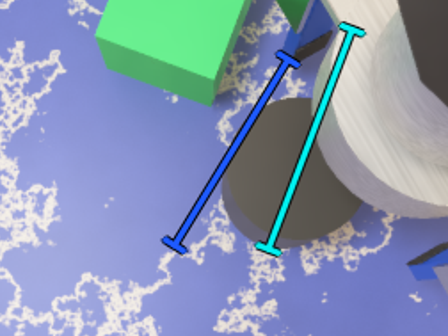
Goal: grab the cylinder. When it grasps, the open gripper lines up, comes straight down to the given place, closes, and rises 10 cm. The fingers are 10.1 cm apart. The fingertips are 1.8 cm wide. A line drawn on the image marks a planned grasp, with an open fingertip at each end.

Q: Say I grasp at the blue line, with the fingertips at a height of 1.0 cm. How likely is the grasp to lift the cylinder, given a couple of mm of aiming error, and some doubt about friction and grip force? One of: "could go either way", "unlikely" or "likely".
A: unlikely
